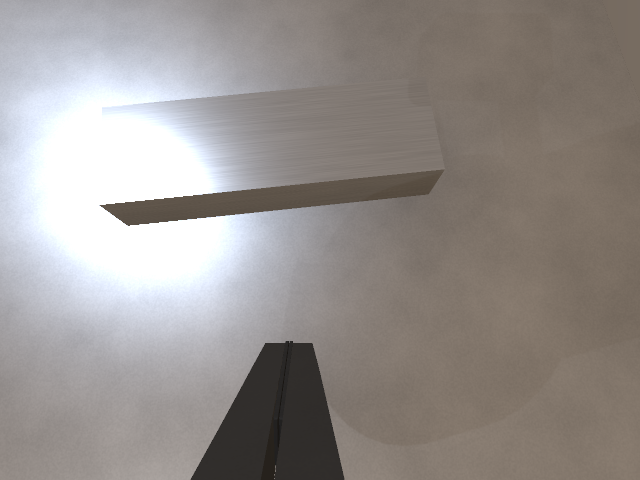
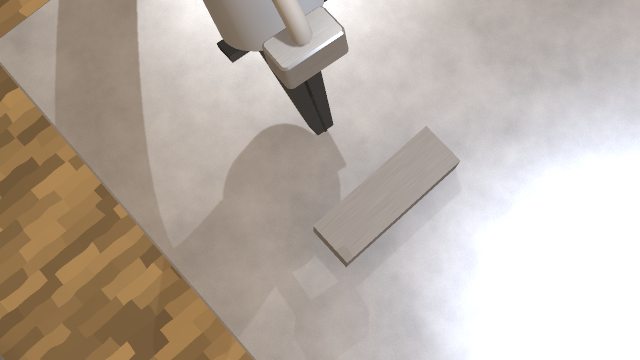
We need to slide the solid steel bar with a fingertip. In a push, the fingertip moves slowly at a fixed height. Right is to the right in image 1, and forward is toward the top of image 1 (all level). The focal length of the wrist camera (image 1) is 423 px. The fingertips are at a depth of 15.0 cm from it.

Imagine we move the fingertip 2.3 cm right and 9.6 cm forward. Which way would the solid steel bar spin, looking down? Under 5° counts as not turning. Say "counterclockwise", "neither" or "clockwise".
counterclockwise
